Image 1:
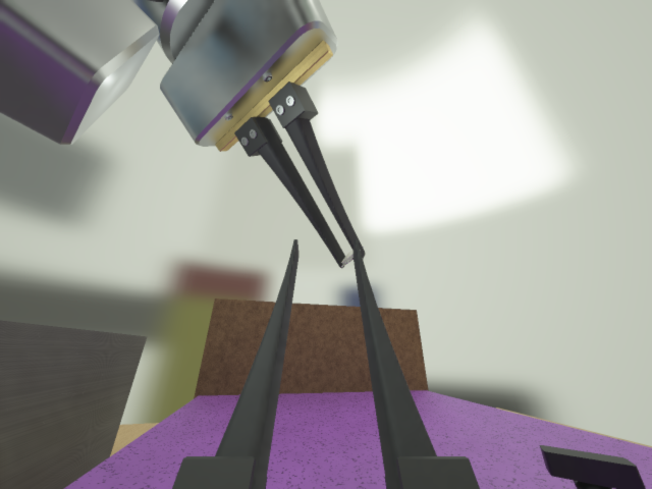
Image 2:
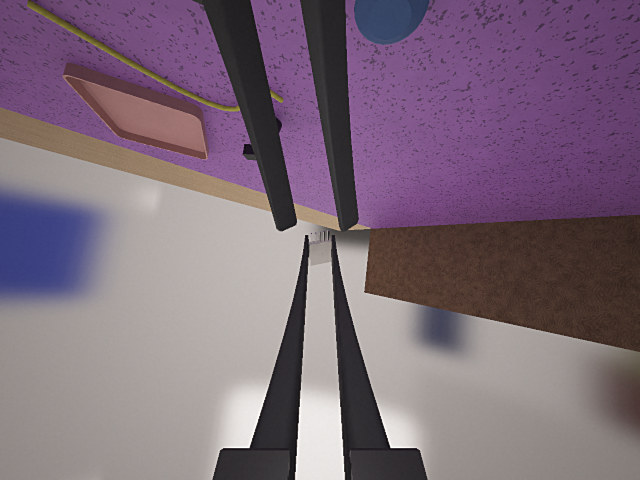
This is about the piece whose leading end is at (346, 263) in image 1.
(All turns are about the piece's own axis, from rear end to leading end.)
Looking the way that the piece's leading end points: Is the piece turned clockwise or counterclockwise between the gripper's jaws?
clockwise
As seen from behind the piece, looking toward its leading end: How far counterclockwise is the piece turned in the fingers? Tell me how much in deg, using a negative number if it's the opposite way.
-14
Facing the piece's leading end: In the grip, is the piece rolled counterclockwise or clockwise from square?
counterclockwise
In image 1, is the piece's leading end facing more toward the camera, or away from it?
toward
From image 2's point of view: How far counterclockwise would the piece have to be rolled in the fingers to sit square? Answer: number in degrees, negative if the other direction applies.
-14
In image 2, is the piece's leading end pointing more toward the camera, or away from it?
toward
